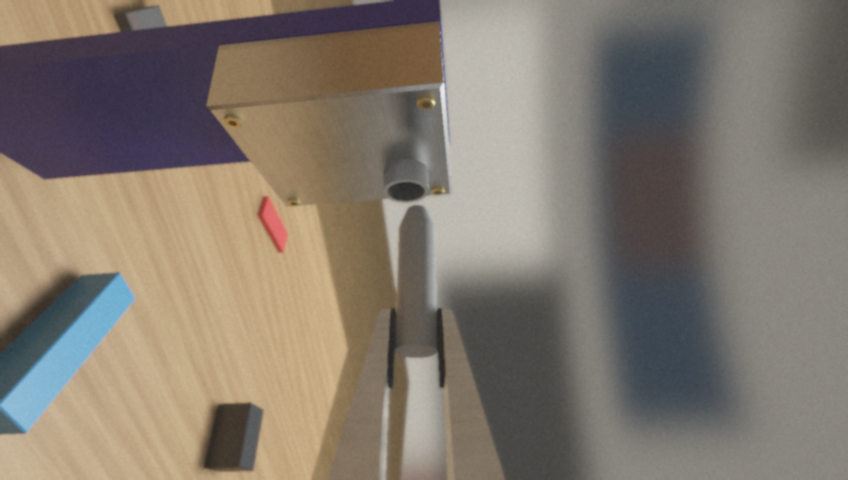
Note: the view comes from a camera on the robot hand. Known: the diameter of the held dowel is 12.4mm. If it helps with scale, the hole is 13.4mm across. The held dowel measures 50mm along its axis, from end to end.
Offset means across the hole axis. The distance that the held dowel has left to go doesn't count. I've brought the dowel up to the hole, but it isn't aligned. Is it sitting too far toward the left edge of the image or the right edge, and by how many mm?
The right edge, 4 mm

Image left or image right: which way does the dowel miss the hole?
Image right

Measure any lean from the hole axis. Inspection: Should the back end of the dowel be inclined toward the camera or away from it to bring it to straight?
The back end should be inclined 8° away from the camera.

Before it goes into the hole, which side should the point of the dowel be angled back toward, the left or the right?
It should be angled back toward the left.

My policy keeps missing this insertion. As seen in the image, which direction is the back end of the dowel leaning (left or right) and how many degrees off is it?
Left, 2 degrees
